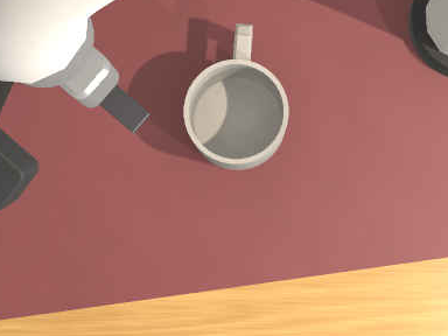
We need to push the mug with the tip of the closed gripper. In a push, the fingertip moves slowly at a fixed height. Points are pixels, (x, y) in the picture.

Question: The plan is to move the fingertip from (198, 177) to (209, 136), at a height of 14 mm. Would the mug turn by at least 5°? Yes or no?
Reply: Yes

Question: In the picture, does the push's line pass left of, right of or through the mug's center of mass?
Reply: Left of it

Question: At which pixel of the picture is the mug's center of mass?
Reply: (237, 109)

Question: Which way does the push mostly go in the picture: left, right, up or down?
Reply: up
